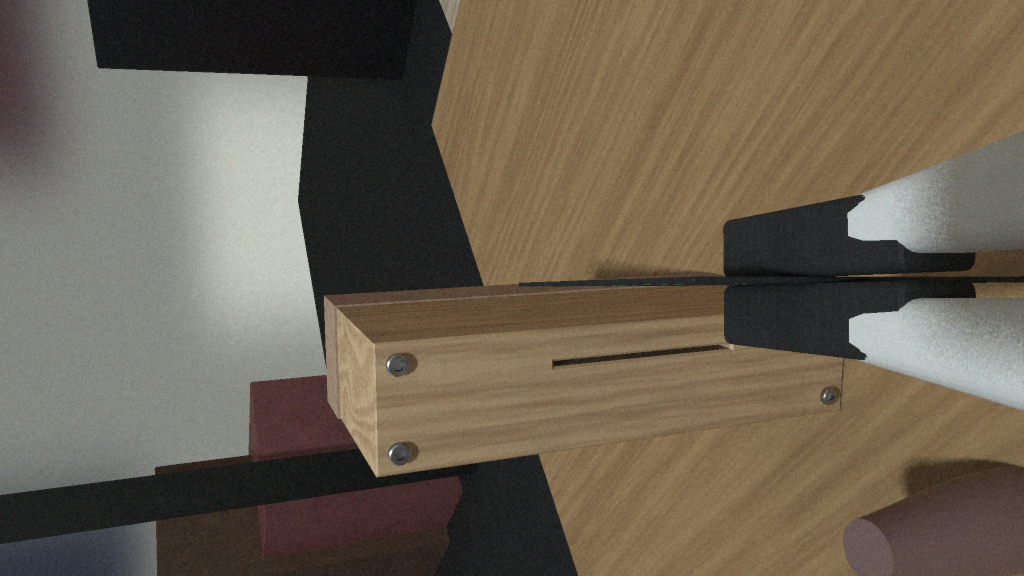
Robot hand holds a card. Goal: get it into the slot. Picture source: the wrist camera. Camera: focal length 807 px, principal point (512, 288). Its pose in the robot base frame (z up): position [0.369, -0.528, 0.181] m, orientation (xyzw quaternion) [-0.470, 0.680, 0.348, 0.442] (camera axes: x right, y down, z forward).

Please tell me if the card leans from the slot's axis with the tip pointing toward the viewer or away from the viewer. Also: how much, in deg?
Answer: away, 9°

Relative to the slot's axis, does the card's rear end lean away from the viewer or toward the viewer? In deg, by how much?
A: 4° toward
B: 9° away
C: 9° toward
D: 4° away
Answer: C

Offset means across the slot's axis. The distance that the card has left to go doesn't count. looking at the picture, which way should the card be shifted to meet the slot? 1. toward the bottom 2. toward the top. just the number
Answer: 1

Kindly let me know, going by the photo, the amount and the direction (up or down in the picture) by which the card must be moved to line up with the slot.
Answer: Down, 15.2 mm

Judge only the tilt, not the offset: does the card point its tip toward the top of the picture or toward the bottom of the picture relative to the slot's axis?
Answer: down

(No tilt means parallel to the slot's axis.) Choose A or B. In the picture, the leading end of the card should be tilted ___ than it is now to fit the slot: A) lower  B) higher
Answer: B

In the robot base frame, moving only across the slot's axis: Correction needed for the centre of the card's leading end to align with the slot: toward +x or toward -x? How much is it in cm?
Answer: -x, 1.95 cm

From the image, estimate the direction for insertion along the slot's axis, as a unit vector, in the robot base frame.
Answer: [0.45, 0.89, 0.00]

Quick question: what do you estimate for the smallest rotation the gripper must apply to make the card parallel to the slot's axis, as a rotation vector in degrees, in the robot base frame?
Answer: [6, -3, -9]

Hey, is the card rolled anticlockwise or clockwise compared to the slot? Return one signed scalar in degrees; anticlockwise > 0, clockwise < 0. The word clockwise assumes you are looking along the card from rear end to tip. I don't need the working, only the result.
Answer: -3

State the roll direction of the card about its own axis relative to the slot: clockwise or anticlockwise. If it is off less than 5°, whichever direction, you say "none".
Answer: none

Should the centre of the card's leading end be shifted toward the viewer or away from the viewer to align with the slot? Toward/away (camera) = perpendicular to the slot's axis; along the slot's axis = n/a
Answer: away

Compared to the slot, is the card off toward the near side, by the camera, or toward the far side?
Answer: Toward the near side, 21.4 mm.
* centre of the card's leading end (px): (626, 284)
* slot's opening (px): (647, 355)
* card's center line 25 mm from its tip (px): (672, 283)
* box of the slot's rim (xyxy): [557, 344, 729, 366]
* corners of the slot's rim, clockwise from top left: (557, 361), (729, 344), (728, 349), (557, 366)
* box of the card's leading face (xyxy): [524, 282, 721, 286]
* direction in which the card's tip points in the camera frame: [-0.26, 0.00, 0.97]
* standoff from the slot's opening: 1.32 cm
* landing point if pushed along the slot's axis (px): (600, 276)
